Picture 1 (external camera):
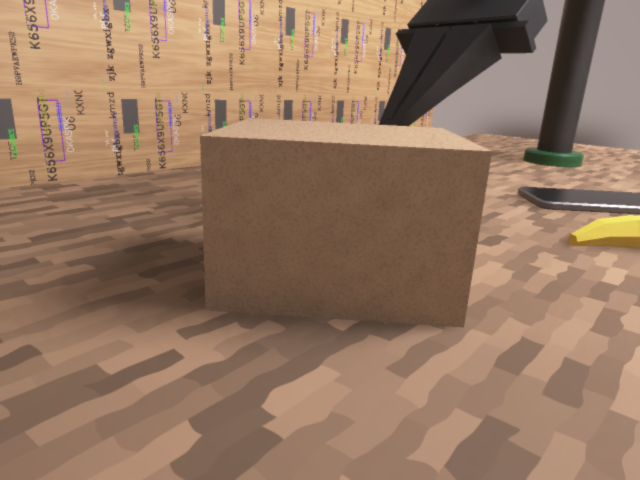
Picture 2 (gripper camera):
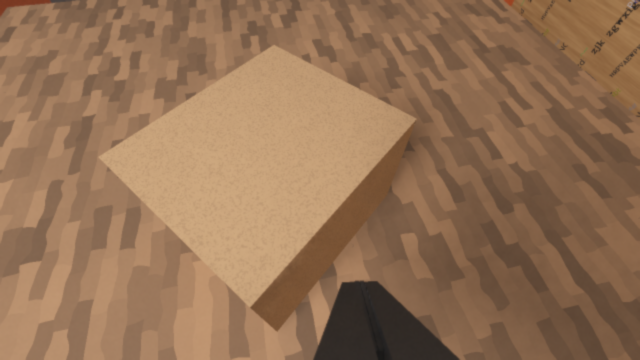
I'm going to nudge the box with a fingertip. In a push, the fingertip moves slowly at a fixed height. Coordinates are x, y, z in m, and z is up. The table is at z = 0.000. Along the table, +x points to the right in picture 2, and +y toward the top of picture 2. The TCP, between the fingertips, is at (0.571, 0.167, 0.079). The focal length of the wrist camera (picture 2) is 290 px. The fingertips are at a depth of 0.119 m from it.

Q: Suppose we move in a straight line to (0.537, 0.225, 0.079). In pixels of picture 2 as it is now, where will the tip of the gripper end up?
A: (286, 171)

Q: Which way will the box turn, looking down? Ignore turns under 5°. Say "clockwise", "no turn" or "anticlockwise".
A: no turn
